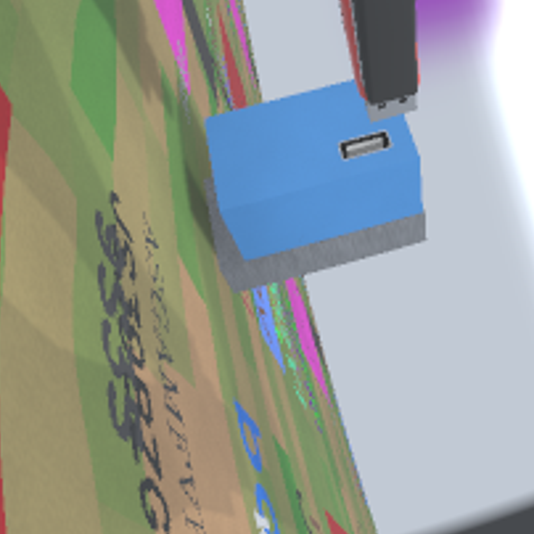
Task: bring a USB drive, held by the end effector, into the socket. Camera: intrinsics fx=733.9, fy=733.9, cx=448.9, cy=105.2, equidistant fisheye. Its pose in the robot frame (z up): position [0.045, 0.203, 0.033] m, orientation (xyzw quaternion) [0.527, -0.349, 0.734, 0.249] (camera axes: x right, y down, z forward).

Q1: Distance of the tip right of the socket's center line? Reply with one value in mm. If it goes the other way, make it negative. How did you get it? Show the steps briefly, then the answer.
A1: Tip at (391, 109), socket at (364, 145)
Gap along the axis ≈ 11.5 mm
Pushed straight in, it lands at (394, 136)
Its miss has a component of 30.2 px right
Scale that way ≈ 3.88 px/mm
Offset = 30.2 / 3.88 = 7.8 mm
Answer: 7.8
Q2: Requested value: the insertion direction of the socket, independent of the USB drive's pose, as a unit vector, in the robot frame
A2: [0.03, -1.00, 0.00]
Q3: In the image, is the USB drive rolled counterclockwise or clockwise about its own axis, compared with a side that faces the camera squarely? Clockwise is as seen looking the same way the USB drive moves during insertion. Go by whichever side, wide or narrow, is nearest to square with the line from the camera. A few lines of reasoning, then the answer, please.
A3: Across its tip, its midline runs from (368, 116) to (415, 103)
Square to the camera, that would run from (367, 113) to (415, 106)
So it's rolled about 9° counterclockwise
Answer: counterclockwise
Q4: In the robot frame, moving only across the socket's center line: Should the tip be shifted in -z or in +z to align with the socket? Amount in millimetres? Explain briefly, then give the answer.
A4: Move right ≈ -7.8 mm, along [-0.17, 0.00, 0.99]
Move away from the camera ≈ -1.5 mm, along [0.99, 0.03, 0.17]
z: -7.8 × 0.99 + -1.5 × 0.17 = -8.0 mm
Answer: 8.0 mm -z
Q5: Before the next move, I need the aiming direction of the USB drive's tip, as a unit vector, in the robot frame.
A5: [0.07, -1.00, 0.04]
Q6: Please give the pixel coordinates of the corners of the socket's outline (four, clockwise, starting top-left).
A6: (339, 143), (385, 131), (390, 146), (343, 159)
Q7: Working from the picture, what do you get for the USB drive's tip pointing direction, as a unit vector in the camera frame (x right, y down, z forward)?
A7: [0.02, 0.57, 0.82]
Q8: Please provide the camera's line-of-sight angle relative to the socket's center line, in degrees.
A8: 35
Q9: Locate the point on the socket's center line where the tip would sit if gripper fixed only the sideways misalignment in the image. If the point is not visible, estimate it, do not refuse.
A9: (360, 118)
